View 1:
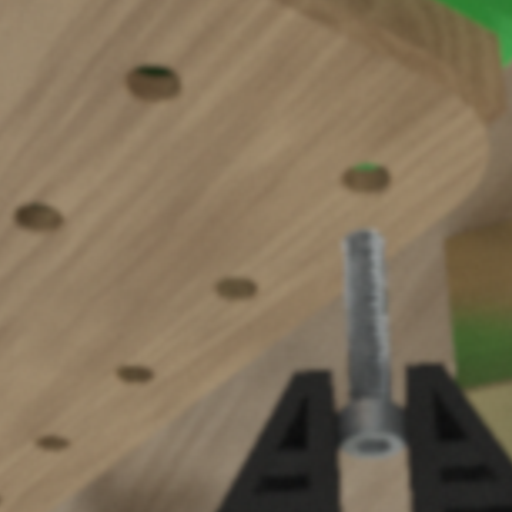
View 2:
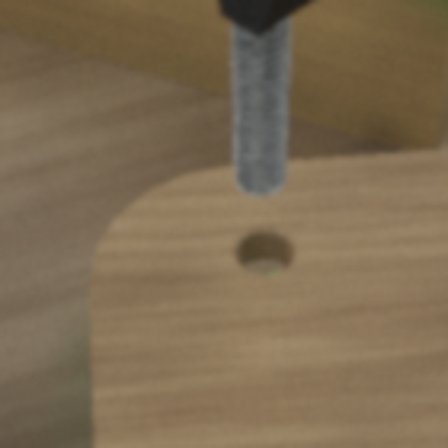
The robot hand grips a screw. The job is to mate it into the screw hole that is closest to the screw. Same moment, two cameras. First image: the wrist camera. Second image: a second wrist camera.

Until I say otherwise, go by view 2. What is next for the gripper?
Shift the screw 1.5 mm away from the camera. Then guide it straight in.
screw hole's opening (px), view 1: (366, 181)
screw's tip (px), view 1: (363, 239)
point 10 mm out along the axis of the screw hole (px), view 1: (370, 247)
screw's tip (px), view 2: (260, 180)
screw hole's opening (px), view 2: (265, 249)
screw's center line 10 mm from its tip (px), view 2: (260, 84)
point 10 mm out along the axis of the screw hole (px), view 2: (265, 167)
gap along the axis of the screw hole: 9.8 mm
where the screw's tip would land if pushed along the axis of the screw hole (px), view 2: (260, 260)
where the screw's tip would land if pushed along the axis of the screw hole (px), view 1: (360, 174)
